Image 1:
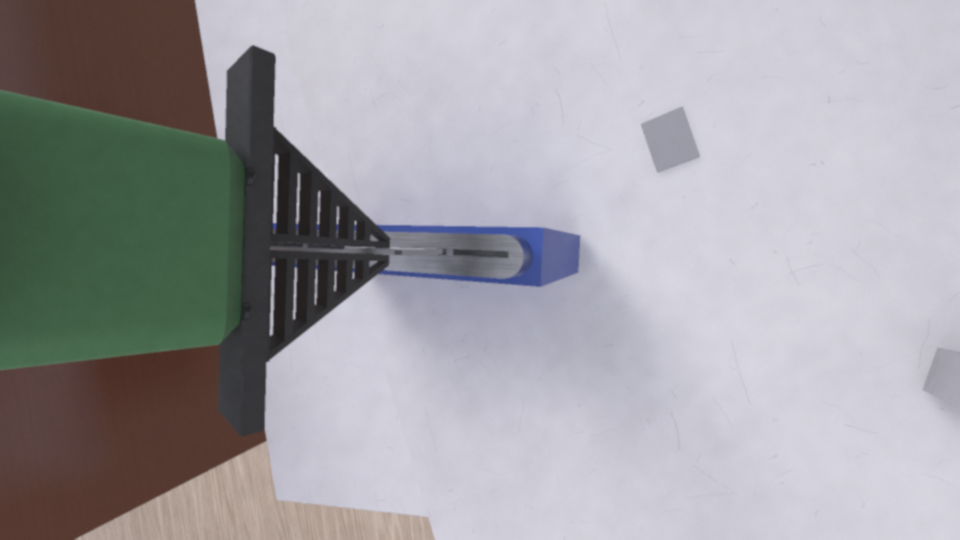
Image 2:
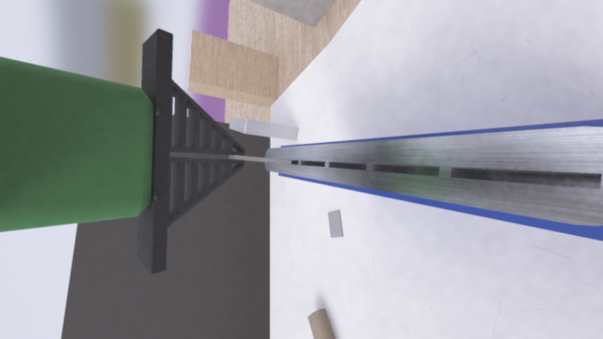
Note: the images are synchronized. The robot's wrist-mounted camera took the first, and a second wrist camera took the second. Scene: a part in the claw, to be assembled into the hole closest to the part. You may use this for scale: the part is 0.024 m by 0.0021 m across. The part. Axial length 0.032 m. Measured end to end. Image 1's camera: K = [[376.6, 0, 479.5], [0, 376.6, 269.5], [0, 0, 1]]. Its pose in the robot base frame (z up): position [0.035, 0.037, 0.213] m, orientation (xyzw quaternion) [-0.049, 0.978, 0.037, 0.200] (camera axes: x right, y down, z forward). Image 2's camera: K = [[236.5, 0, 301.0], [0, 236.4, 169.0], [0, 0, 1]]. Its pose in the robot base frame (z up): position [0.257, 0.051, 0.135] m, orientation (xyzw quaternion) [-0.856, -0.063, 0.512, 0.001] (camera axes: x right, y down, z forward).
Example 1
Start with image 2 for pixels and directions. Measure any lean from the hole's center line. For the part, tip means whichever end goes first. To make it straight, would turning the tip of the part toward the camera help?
No
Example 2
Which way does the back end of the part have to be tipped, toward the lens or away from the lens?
Toward the lens
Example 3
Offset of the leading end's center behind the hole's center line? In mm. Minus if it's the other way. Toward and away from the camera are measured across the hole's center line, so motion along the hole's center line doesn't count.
0
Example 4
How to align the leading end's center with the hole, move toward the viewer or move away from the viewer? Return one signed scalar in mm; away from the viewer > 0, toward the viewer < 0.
0
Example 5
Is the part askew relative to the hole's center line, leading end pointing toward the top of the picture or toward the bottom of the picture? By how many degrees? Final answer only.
0°
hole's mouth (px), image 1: (421,250)
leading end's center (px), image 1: (417,250)
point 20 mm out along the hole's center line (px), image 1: (394,251)
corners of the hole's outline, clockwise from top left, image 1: (398,246), (446,248), (446,255), (398,252)
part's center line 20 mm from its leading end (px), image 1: (391,250)
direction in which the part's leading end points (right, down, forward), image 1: [0.33, -0.06, 0.94]
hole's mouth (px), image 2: (289,162)
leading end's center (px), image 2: (284,161)
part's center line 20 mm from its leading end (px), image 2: (252,158)
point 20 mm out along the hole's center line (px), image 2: (258,159)
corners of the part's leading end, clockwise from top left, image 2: (278,159), (291,160), (291,164), (278,163)
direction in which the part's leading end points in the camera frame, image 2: [0.91, 0.07, 0.41]
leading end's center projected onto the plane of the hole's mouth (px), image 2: (289,162)
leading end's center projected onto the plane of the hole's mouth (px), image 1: (421,250)
